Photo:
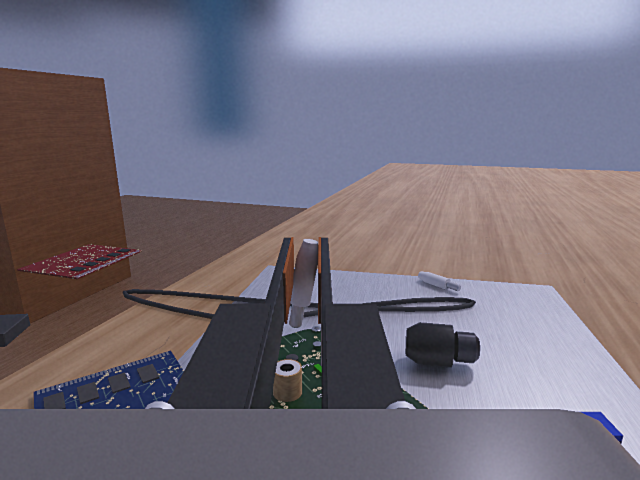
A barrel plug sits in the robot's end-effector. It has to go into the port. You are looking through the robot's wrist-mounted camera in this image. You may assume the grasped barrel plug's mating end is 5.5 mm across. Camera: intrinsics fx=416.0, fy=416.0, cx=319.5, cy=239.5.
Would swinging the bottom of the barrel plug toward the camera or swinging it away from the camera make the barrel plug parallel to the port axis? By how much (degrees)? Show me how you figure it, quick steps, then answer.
Bottom at (294, 325)
30 mm back along its center line: (307, 258)
If it were straight, that would be at (293, 258)
The difference has a component of 0.1 px away from the camera
At about 0.82 px/mm, that's 0.1 / 0.82 = 0.1 mm
Its tail end leans asin(0.1 / 30) = 0° that way
So: 0°

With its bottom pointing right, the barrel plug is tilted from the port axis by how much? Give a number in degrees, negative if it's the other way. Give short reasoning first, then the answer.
Bottom at (294, 325)
30 mm back along its center line: (307, 258)
If it were straight, that would be at (293, 258)
The difference has a component of 13.9 px right
At about 2.5 px/mm, that's 13.9 / 2.5 = 5.6 mm
Its tail end leans asin(5.6 / 30) = 11° that way, so its bottom points left
So: -11

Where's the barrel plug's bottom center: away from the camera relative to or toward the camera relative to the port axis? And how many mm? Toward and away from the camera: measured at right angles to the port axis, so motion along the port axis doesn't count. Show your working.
Bottom at (294, 325), port at (287, 367)
Gap along the axis ≈ 15.6 mm
Pushed straight in, it lands at (295, 358)
Its miss has a component of 8.7 px away from the camera
Scale that way ≈ 1.34 px/mm
Offset = 8.7 / 1.34 = 6.5 mm
So: Away, 6.5 mm

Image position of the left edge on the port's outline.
(279, 367)

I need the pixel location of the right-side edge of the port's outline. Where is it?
(294, 367)

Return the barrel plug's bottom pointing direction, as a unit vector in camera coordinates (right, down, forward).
[-0.18, 0.95, 0.26]

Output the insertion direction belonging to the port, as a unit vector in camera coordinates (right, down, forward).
[0.00, 0.96, 0.28]

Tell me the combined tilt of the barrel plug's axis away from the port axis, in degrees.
11°
